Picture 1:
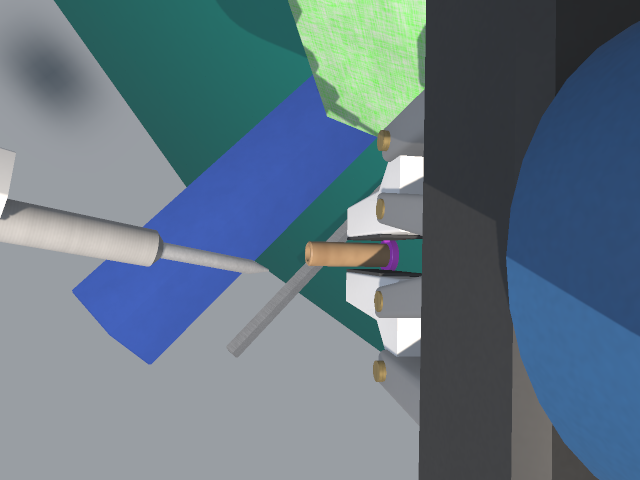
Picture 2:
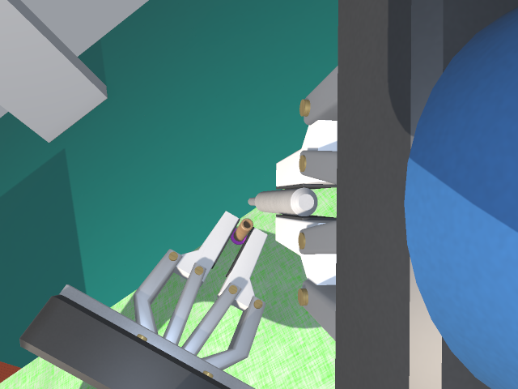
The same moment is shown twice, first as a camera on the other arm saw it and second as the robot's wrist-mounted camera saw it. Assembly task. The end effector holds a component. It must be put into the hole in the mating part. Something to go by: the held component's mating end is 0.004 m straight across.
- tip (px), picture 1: [268, 270]
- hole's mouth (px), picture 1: [307, 253]
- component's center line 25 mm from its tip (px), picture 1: [185, 254]
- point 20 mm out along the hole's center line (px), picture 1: [234, 252]
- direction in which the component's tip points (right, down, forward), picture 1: [0.79, 0.20, 0.58]
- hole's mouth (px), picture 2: [247, 224]
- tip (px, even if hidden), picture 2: [249, 201]
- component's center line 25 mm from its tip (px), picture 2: [260, 201]
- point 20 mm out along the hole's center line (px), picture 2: [255, 211]
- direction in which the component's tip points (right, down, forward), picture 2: [-0.22, 0.01, 0.97]
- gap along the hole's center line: 9.1 mm
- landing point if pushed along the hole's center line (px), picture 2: [245, 207]
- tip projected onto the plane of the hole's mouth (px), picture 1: [299, 270]
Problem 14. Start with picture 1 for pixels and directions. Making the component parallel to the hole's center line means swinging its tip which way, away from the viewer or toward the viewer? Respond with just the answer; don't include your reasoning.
toward
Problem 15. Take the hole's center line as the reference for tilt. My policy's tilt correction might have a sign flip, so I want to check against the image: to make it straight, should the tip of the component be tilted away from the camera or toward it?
The tip should be tilted toward the camera.
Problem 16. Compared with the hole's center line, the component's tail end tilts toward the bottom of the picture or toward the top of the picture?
up
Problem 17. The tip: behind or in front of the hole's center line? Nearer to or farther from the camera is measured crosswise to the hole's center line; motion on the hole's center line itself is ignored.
behind
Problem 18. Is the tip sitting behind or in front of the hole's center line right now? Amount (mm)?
8.1 mm behind
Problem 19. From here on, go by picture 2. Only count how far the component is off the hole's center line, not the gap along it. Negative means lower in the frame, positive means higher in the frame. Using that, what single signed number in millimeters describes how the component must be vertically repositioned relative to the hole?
-9.4 mm
